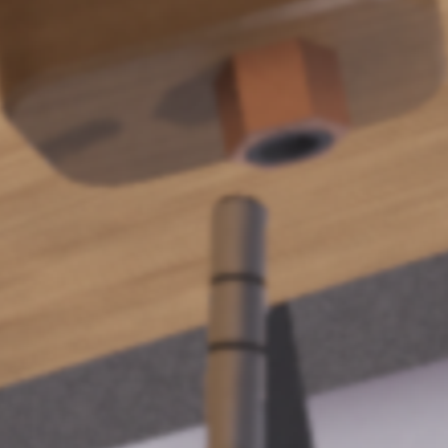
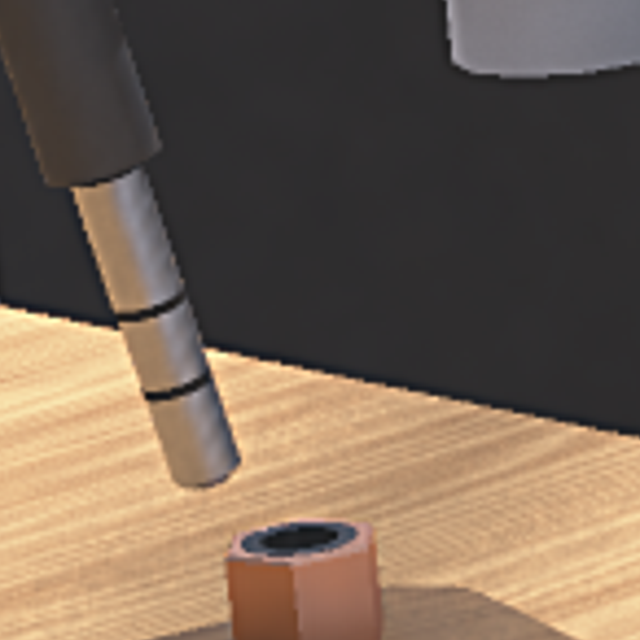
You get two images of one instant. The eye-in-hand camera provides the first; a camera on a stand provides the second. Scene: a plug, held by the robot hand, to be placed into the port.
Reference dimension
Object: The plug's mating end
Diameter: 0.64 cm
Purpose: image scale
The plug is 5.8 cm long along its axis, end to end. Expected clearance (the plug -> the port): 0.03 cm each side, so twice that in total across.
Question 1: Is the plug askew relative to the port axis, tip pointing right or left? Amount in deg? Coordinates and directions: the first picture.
12° right

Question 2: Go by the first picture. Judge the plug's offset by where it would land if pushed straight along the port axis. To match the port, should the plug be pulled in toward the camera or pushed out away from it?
Pushed out

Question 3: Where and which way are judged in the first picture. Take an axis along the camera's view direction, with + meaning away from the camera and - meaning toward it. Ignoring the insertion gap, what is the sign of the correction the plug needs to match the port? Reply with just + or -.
+
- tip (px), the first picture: x=239, y=201
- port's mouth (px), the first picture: x=289, y=147
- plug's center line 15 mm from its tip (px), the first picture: x=236, y=334
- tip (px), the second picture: x=210, y=480
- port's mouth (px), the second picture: x=299, y=539
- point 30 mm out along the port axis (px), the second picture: x=262, y=206
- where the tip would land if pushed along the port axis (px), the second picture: x=217, y=544
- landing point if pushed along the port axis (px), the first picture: x=230, y=149
